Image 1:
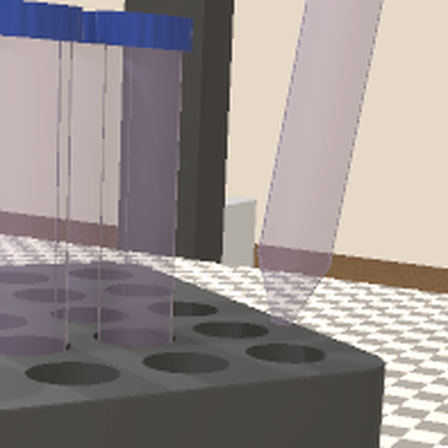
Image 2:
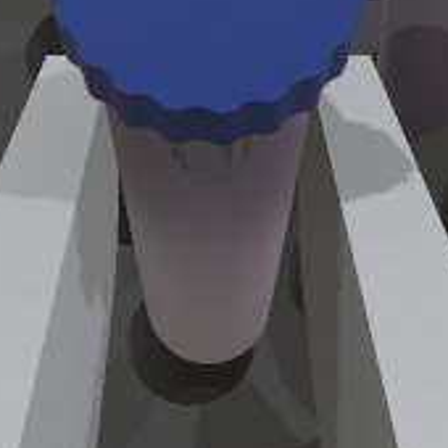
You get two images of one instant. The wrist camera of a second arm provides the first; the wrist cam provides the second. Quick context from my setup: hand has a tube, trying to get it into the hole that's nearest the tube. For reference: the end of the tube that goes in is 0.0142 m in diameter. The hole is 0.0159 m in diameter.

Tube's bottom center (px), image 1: [281, 323]
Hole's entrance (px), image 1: [286, 353]
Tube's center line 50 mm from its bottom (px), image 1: [331, 67]
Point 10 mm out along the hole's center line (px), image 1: [289, 302]
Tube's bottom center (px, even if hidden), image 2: [208, 318]
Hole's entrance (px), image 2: [191, 339]
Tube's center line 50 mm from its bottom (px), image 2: [208, 221]
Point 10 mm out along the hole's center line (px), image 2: [188, 313]
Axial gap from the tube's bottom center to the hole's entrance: 5.4 mm
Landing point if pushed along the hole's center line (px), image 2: [209, 332]
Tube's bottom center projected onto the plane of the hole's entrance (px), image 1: [279, 350]
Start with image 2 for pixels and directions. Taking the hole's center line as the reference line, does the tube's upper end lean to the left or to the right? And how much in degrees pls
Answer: Right, 0.7°
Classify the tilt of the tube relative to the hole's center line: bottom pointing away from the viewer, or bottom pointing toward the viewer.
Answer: Away
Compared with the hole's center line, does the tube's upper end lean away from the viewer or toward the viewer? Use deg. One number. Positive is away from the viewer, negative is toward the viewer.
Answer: -8.2
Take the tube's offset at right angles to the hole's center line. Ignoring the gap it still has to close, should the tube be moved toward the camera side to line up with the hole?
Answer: Yes
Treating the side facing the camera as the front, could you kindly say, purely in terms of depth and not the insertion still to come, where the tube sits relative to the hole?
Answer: Behind it
